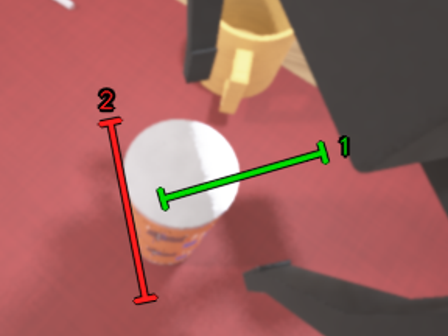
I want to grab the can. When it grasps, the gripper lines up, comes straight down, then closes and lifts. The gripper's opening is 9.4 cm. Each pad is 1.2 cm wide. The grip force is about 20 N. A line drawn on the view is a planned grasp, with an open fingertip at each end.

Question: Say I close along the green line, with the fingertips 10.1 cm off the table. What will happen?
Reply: A finger hits the can on the way in.
